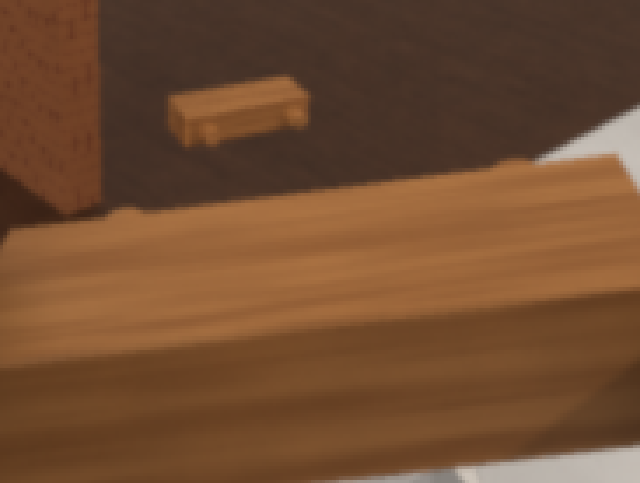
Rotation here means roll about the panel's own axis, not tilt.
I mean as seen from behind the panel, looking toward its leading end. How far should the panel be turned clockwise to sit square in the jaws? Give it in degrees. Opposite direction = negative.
7.8
